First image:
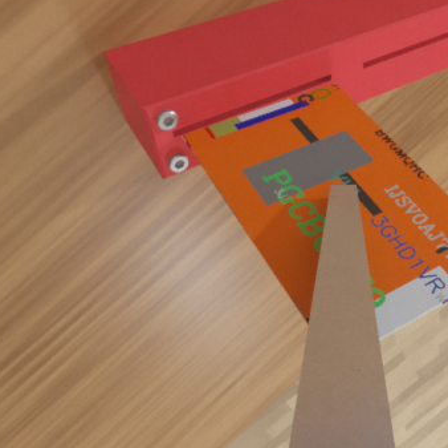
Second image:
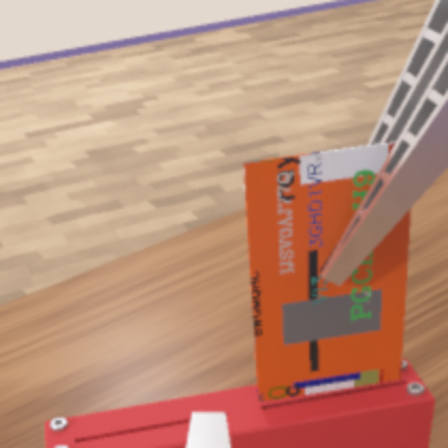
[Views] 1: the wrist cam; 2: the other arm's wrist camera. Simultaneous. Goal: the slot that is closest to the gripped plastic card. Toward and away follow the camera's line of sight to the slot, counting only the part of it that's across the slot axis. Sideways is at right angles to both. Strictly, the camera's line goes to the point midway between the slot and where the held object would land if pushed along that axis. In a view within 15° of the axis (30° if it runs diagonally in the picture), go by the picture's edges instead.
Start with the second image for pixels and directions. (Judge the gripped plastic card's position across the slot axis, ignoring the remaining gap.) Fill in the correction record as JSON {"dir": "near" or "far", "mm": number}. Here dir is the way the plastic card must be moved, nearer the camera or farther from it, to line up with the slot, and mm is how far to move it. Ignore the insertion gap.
{"dir": "near", "mm": 1}
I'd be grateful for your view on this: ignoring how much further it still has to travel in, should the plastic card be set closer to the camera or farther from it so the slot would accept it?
closer
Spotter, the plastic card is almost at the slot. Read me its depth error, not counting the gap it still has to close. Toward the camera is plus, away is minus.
-1 mm
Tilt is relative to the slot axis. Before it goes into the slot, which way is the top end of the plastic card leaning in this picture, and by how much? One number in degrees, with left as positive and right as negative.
2°
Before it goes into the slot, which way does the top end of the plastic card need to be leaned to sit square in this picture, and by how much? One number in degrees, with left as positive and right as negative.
-2°
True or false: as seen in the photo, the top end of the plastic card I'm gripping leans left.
True
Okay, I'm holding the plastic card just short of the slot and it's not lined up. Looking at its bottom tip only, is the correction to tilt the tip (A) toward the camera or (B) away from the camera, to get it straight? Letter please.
B
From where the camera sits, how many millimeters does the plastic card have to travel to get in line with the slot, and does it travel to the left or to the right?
2 mm, to the right
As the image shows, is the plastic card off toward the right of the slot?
No
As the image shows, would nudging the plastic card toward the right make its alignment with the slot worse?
No
